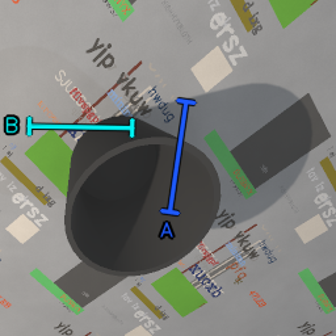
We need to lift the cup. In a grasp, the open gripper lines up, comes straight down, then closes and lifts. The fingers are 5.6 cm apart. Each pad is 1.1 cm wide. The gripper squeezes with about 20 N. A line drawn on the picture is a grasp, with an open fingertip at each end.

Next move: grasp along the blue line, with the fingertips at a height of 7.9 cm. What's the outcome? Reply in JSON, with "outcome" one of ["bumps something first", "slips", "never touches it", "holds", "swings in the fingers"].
{"outcome": "never touches it"}
